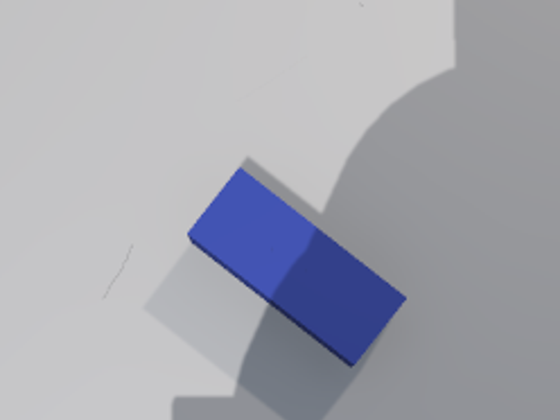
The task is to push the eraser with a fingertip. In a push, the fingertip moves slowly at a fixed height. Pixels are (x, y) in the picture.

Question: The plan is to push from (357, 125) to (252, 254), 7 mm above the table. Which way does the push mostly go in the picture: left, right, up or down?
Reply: down

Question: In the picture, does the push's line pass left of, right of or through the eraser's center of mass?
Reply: Left of it

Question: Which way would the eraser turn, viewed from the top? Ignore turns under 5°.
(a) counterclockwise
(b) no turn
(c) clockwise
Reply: a
